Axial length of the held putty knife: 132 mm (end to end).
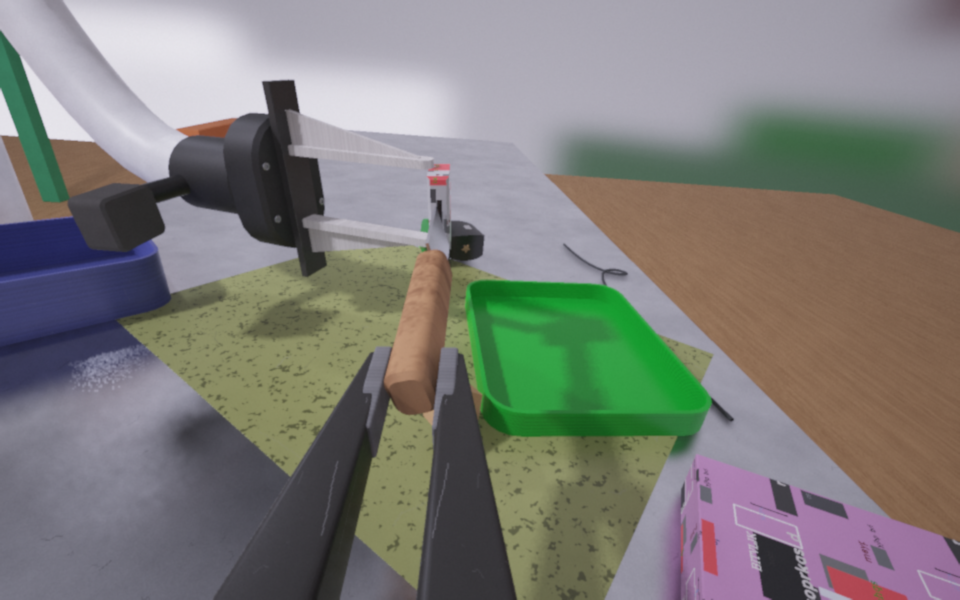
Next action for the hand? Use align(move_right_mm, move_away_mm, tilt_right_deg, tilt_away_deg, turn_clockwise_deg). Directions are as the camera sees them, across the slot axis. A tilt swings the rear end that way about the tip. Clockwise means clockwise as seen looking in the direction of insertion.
align(-1.5, -1.8, 2, -4, 15)
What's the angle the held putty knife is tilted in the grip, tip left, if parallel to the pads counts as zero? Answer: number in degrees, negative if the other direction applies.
0
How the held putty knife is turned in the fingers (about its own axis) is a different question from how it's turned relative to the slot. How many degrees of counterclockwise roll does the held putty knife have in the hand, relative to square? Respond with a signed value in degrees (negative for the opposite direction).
15
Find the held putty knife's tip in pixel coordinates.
(442, 226)
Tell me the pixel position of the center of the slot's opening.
(439, 222)
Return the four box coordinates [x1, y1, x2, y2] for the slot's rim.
[436, 199, 443, 244]
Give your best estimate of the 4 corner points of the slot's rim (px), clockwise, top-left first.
(436, 199), (441, 199), (443, 244), (437, 244)
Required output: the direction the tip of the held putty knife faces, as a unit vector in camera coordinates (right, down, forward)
[0.02, -0.55, 0.83]
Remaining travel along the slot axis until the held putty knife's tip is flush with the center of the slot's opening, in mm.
0.8 mm
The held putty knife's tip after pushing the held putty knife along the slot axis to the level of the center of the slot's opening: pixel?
(442, 226)
